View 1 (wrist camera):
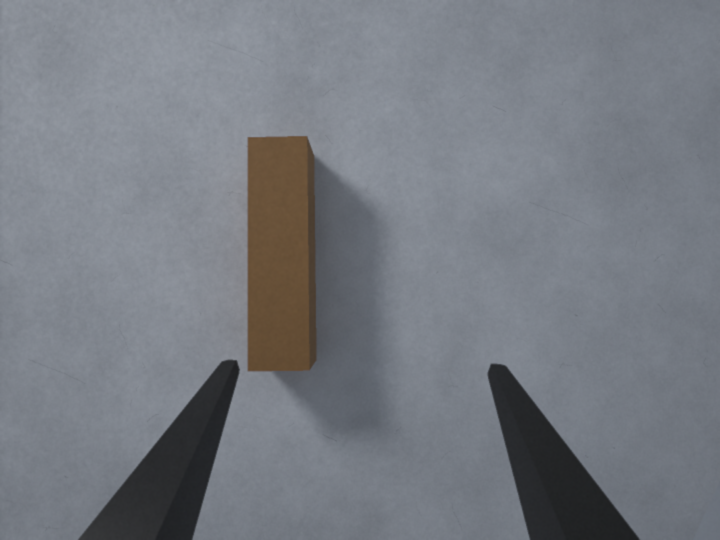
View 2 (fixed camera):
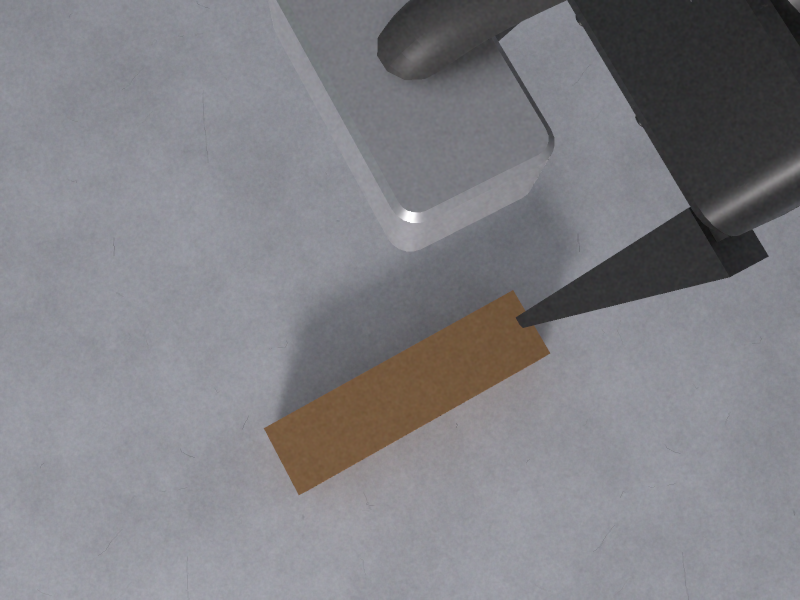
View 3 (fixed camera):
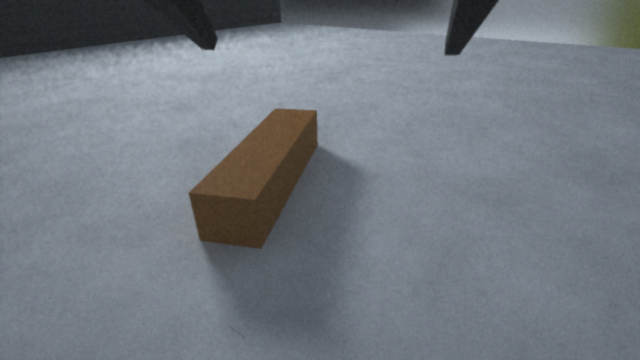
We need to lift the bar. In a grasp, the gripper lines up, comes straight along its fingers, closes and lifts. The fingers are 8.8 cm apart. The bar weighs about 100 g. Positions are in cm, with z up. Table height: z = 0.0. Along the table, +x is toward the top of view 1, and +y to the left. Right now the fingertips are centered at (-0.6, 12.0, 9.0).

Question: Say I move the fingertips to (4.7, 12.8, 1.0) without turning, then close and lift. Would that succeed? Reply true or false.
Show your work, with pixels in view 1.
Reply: Open fingertips: (273, 243) and (424, 245)
Their height above the table: 1.0 cm
Way in: a finger hits the bar at (258, 273).
Answer: false
